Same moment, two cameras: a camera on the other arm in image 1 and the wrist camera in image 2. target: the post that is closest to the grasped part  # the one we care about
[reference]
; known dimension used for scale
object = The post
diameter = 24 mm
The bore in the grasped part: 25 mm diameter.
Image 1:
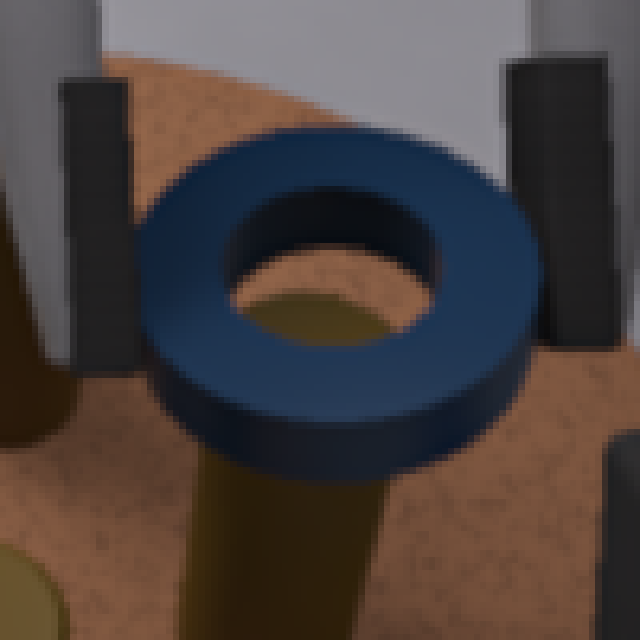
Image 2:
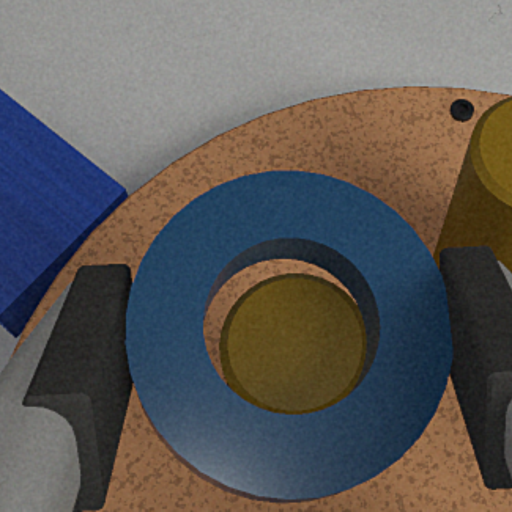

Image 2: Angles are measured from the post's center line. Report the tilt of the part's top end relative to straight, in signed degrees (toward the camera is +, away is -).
+5°
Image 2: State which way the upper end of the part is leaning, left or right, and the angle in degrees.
Right, 7 degrees
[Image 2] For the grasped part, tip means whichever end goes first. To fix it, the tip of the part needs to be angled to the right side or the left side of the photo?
It needs to be angled to the right side.
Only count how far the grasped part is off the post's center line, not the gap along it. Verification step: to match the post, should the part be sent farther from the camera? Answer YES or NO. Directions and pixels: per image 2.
YES
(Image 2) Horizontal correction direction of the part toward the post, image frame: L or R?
R
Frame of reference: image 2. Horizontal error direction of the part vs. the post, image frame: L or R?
L
